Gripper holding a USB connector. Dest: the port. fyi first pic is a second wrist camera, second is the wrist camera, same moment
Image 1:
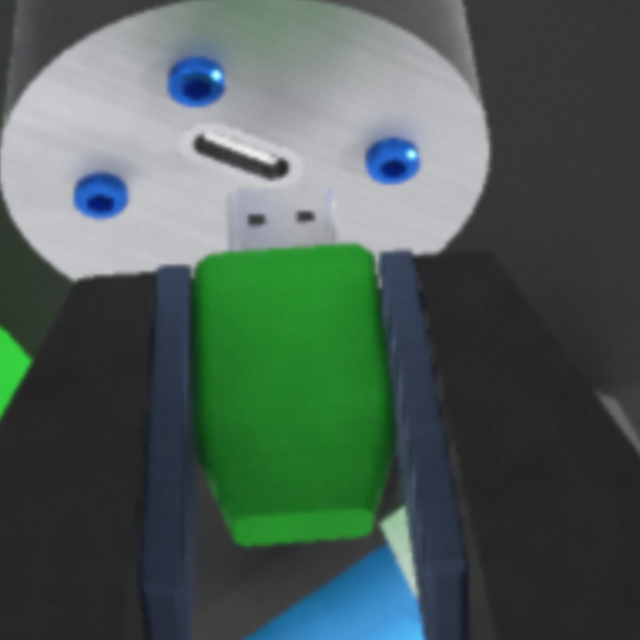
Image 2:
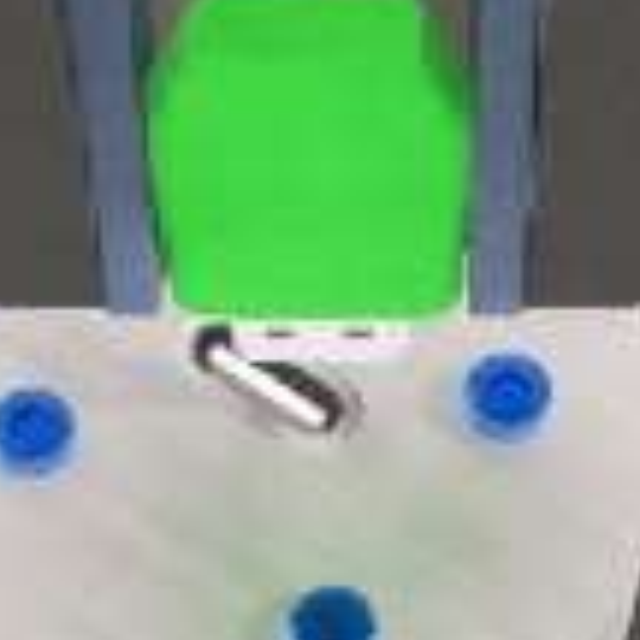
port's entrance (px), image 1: [241, 156]
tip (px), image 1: [279, 195]
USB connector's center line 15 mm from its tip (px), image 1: [291, 360]
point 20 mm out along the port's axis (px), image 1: [249, 374]
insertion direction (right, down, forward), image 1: [-0.06, -0.64, 0.77]
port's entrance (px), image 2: [266, 379]
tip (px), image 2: [320, 340]
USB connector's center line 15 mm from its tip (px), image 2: [313, 185]
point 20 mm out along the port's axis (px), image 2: [244, 185]
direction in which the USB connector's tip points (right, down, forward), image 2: [-0.01, 0.35, 0.94]
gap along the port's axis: 4.3 mm
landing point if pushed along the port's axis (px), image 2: [322, 377]
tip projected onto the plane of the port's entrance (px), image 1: [276, 153]

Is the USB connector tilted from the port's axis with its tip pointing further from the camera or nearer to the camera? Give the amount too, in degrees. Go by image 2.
nearer, 1°

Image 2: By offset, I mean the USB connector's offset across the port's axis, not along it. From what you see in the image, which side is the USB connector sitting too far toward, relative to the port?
The right

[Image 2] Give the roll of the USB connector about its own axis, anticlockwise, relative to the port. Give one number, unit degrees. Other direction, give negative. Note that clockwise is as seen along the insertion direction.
35

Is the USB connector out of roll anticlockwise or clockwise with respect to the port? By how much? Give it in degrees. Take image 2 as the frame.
anticlockwise, 35°

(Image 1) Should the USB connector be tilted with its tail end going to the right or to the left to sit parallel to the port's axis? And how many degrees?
left, 1°
